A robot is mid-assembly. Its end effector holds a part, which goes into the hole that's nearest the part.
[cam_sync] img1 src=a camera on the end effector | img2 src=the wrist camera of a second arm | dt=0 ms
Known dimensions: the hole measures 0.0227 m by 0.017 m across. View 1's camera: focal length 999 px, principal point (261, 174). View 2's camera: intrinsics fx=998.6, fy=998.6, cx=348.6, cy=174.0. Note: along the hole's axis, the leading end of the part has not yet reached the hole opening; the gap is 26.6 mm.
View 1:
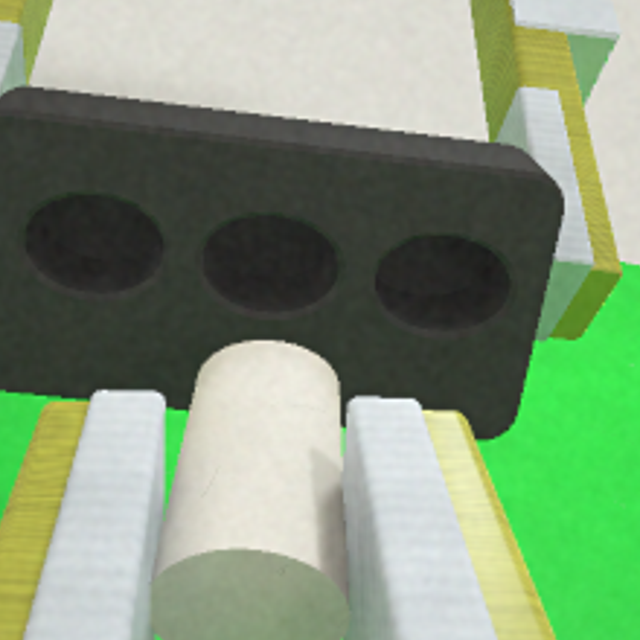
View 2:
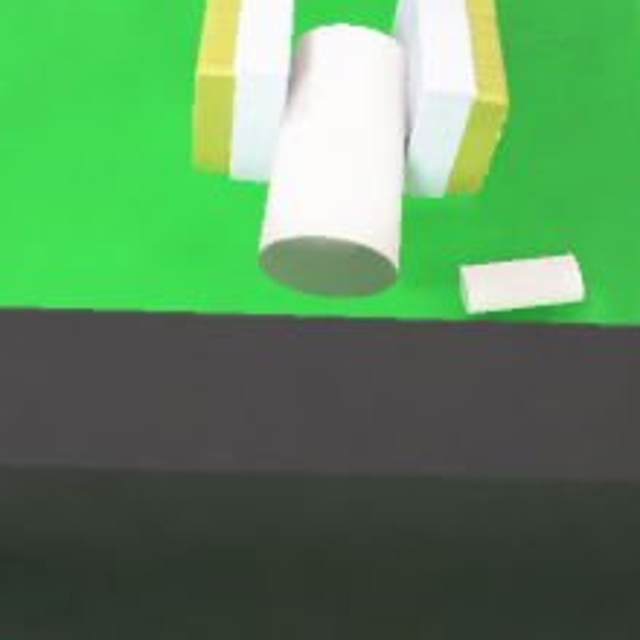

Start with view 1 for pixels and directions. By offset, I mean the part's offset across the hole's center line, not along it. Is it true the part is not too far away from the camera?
No
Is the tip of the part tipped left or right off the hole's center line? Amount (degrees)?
Right, 4 degrees
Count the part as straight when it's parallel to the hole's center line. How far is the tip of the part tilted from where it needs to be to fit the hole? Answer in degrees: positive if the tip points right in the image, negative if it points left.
+4°
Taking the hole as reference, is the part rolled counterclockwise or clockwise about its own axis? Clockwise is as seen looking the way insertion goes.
Counterclockwise
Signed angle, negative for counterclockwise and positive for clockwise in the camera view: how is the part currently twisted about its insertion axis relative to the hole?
-5°
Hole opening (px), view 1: (270, 266)
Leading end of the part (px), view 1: (268, 386)
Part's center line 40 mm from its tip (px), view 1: (250, 578)
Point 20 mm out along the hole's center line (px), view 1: (274, 319)
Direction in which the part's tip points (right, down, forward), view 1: [0.05, -0.28, 0.96]
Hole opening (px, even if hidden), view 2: (324, 412)
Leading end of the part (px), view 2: (327, 268)
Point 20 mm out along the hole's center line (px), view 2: (327, 275)
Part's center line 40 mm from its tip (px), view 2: (349, 77)
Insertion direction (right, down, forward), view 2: [0.00, 0.74, -0.67]
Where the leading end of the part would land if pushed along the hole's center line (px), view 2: (323, 442)
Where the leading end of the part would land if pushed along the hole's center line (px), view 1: (264, 306)
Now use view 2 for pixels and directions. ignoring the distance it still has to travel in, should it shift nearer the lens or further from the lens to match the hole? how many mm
nearer the lens, 7.2 mm
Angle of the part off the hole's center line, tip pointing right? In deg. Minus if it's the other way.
-4
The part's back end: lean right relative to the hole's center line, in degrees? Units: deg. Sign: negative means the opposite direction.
4
